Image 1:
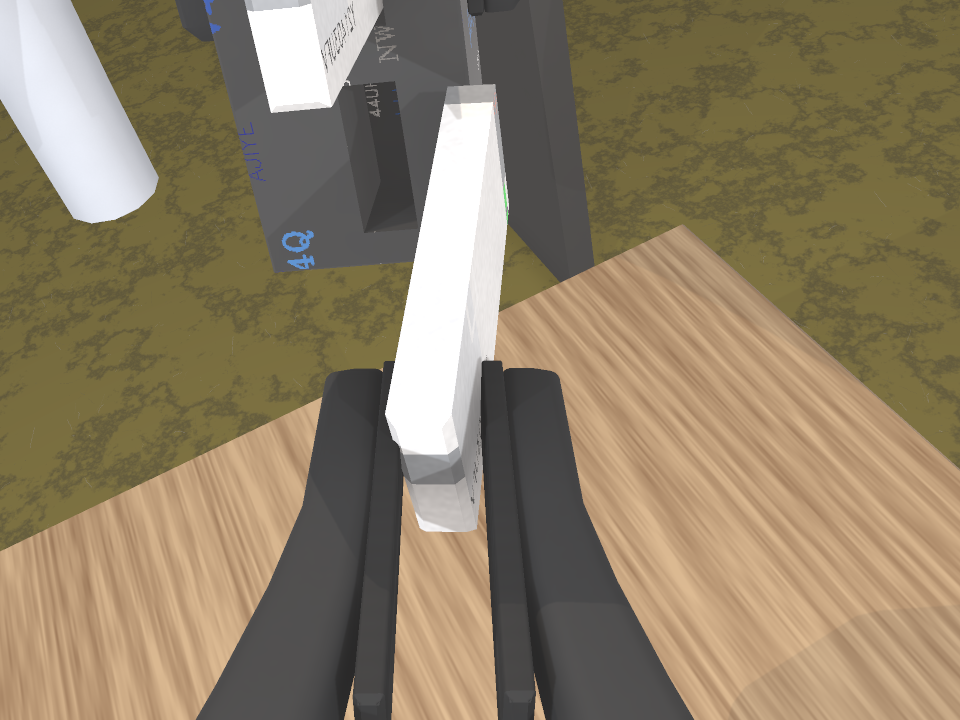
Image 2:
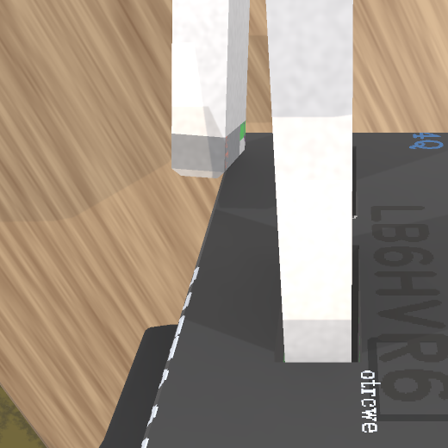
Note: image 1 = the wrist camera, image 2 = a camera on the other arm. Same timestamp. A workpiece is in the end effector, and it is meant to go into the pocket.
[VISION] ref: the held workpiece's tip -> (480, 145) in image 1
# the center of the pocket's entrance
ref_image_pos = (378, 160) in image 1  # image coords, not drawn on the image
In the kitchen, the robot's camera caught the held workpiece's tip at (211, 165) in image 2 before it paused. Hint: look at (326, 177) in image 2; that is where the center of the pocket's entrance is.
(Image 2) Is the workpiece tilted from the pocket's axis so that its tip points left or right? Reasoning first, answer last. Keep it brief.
Tip at (211, 165)
10 mm back along its center line: (213, 65)
If it were straight, that would be at (201, 69)
The difference has a component of 10.3 px right
At about 10.22 px/mm, that's 10.3 / 10.22 = 1.0 mm
Its tail end leans asin(1.0 / 10) = 6° that way, so its tip points left
So: Left
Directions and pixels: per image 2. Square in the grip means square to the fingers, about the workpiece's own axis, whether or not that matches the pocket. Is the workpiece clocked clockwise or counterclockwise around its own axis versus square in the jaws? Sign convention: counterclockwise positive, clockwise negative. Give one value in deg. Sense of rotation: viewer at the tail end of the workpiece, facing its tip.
8
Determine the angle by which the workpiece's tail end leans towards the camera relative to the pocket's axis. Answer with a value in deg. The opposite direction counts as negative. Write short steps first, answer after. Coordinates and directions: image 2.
If it were straight, the workpiece would be seen about 67° from end-on
It's seen about 81° from end-on
Its tail end leans 81 - 67 = 14° farther from the camera, so its tip points closer to the camera
So: -14
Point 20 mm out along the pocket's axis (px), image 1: (352, 238)
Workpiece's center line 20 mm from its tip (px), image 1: (463, 270)
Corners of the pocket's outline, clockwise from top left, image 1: (335, 86), (395, 81), (418, 228), (364, 233)
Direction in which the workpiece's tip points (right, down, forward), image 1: [0.08, -0.75, 0.65]
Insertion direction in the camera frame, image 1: [0.04, -0.56, 0.83]
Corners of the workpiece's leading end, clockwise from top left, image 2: (181, 175), (206, 154), (236, 156), (217, 178)
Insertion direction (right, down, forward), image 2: [0.00, 0.83, 0.56]
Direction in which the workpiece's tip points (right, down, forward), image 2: [-0.08, 0.94, 0.32]
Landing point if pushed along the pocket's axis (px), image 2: (213, 183)
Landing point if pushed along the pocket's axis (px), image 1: (481, 138)
